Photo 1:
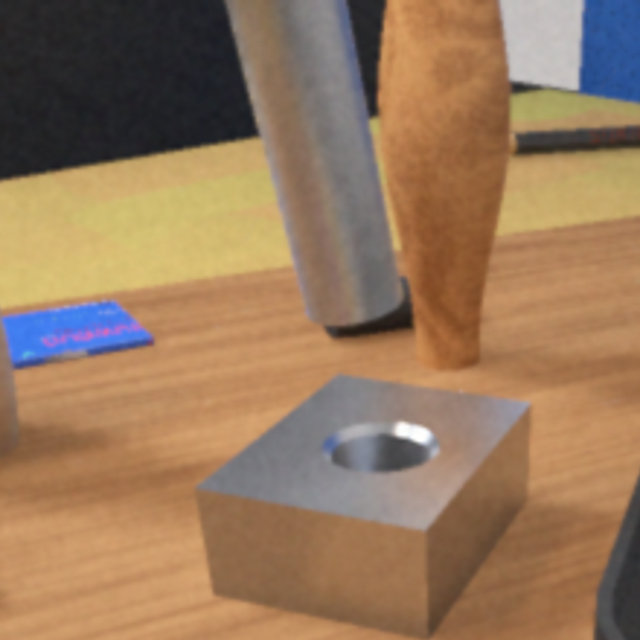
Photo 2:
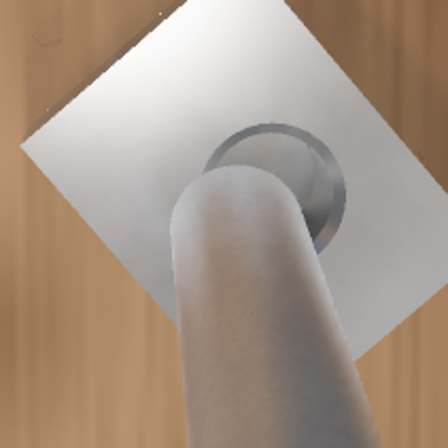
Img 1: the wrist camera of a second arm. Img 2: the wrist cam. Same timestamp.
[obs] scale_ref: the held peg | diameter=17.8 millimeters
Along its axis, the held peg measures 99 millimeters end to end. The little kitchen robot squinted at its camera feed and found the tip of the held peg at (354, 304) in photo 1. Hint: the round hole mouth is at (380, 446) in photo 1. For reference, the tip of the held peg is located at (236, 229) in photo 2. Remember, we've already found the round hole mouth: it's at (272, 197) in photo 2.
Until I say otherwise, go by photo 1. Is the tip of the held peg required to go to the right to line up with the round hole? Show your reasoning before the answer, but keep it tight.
Leading end at (354, 304), round hole at (380, 446)
Gap along the axis ≈ 24.4 mm
Pushed straight in, it lands at (363, 432)
Its miss has a component of 16.7 px to the left
Scale that way ≈ 5.24 px/mm
Offset = 16.7 / 5.24 = 3.2 mm
Answer: Yes
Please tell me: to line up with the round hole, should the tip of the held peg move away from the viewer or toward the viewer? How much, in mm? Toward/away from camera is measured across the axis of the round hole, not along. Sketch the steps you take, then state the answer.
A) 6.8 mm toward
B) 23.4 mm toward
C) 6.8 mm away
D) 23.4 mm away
Leading end at (354, 304), round hole at (380, 446)
Gap along the axis ≈ 24.4 mm
Pushed straight in, it lands at (363, 432)
Its miss has a component of 15.0 px away from the viewer
Scale that way ≈ 2.19 px/mm
Offset = 15.0 / 2.19 = 6.8 mm
Answer: A
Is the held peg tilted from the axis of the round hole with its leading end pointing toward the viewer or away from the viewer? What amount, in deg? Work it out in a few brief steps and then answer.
If it were straight, the held peg would be seen about 72° from end-on
It's seen about 70° from end-on
Its rear end leans 72 - 70 = 2° toward the viewer, so its leading end points away from the viewer
Answer: Away, 2°
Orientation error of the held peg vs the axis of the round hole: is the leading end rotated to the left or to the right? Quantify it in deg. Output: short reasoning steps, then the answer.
Leading end at (354, 304)
30 mm back along its center line: (313, 122)
If it were straight, that would be at (342, 118)
The difference has a component of 29.1 px to the left
At about 6.2 px/mm, that's 29.1 / 6.2 = 4.7 mm
Its rear end leans asin(4.7 / 30) = 9° that way, so its leading end points to the right
Answer: Right, 9°
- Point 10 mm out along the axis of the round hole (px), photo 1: (377, 395)
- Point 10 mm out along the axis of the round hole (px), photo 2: (280, 208)
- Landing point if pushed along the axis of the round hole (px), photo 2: (221, 198)
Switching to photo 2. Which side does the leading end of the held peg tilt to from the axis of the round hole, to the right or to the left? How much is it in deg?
Right, 1°
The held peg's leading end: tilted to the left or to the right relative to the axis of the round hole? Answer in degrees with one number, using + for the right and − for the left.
+1
